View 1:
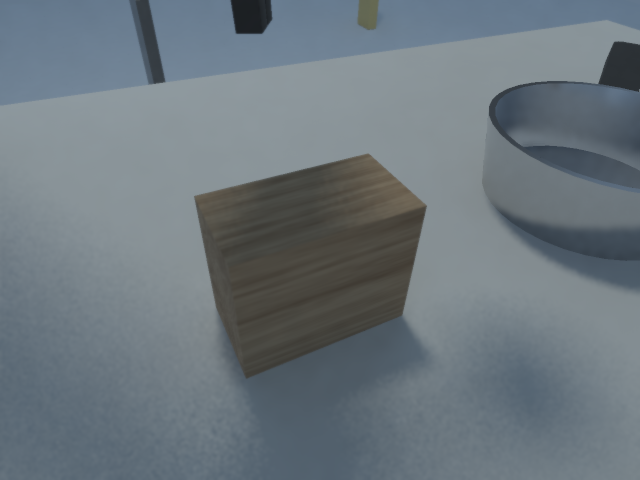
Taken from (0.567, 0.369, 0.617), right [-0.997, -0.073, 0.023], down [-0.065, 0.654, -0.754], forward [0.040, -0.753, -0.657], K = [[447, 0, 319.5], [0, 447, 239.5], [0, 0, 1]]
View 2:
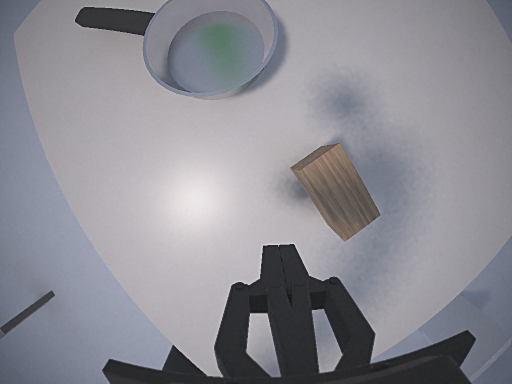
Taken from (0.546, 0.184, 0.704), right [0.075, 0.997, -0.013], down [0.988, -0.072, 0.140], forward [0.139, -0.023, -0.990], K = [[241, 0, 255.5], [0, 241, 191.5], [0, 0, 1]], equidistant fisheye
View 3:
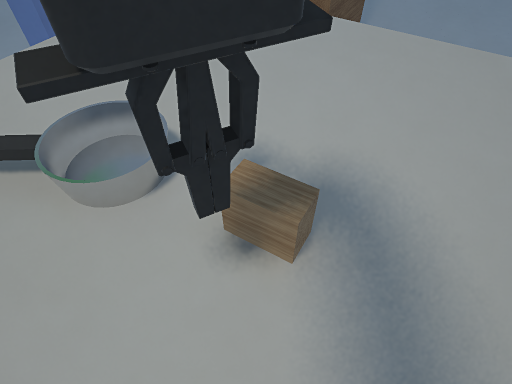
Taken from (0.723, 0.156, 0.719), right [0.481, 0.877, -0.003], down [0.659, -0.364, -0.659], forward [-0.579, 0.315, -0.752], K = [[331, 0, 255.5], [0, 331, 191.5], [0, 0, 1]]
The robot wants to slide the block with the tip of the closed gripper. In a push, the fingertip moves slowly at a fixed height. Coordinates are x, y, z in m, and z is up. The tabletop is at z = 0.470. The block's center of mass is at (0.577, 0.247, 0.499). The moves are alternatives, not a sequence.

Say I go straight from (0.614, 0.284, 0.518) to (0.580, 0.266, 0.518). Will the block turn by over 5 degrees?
Yes

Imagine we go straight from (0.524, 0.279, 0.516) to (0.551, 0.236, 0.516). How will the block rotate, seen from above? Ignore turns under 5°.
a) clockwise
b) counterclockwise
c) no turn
b

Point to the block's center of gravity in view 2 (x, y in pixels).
(332, 189)

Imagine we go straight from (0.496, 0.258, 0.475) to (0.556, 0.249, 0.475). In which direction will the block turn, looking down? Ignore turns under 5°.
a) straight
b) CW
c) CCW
c

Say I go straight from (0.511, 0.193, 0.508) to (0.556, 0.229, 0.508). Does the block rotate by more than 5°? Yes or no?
No

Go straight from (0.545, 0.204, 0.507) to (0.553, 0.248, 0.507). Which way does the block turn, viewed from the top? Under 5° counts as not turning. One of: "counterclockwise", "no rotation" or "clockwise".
clockwise

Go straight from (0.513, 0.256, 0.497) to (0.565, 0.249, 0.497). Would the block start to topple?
No.
